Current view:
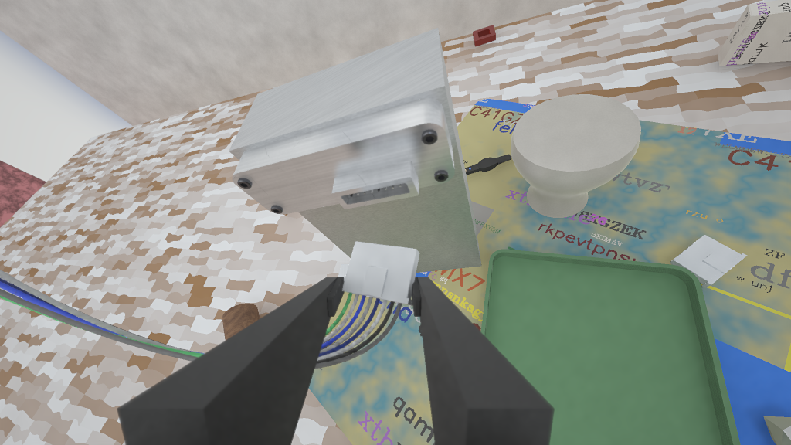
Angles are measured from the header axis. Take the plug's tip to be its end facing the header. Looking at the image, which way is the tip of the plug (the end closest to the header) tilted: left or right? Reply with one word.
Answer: right

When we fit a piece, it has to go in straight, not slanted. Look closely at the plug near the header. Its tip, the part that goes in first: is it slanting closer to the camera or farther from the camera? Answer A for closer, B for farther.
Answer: A

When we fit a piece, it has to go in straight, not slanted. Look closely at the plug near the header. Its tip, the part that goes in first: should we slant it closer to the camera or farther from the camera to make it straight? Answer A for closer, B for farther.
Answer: B

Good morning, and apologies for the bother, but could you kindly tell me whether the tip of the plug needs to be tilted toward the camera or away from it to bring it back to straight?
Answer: Away

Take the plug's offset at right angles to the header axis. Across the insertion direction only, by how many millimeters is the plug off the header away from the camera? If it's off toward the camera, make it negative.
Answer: +13.8 mm

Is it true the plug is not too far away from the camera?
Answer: No

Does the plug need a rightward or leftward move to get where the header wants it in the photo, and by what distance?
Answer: Leftward, 6.2 mm

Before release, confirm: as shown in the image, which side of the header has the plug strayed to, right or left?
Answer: Right

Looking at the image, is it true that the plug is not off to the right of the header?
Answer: No
